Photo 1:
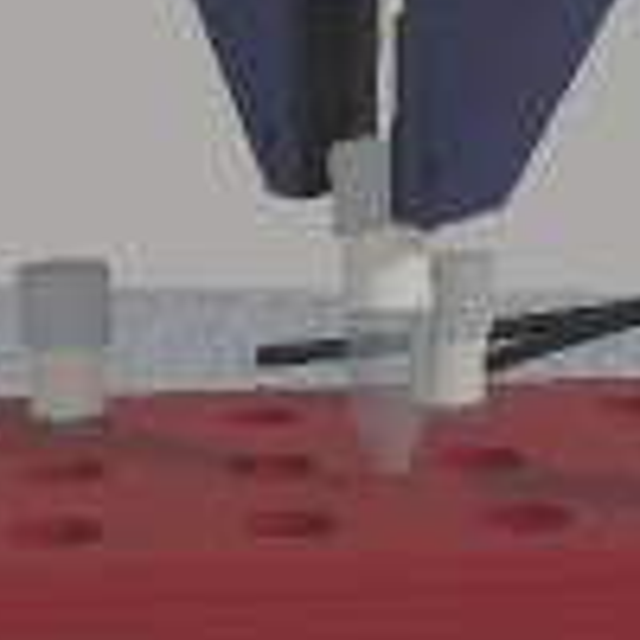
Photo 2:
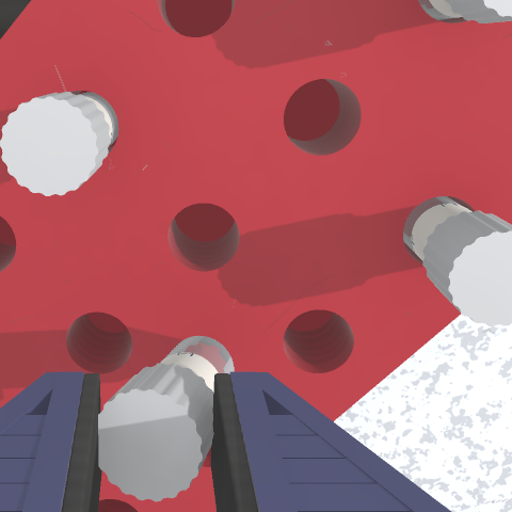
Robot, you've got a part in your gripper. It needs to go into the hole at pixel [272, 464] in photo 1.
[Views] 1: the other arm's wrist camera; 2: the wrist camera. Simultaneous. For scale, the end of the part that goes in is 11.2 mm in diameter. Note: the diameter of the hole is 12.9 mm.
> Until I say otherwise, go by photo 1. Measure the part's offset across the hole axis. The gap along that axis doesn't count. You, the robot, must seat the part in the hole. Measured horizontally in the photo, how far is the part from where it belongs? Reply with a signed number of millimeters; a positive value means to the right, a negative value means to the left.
+16.1 mm
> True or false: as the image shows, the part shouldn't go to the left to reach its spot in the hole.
False
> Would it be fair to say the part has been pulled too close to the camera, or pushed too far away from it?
pulled
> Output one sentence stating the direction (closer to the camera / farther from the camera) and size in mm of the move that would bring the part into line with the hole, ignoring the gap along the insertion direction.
Move it 14.5 mm farther from the camera.
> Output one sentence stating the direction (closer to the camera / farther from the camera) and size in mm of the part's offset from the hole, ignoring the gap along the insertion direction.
The part is 14.5 mm closer to the camera.
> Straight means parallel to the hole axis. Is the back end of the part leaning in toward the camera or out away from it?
away
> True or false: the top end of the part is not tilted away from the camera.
False
